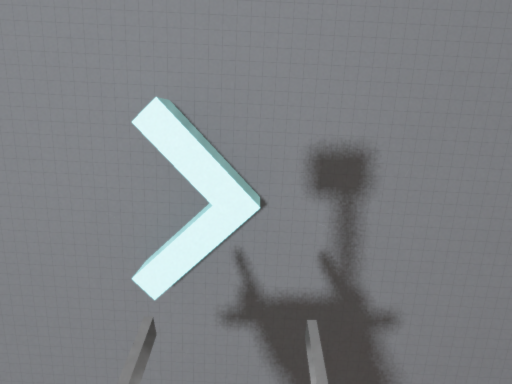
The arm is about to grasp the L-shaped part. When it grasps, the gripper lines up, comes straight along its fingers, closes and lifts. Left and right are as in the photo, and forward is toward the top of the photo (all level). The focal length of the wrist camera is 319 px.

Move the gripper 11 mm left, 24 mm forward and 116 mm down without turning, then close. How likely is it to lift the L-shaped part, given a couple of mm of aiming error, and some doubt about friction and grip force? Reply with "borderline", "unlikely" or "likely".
likely
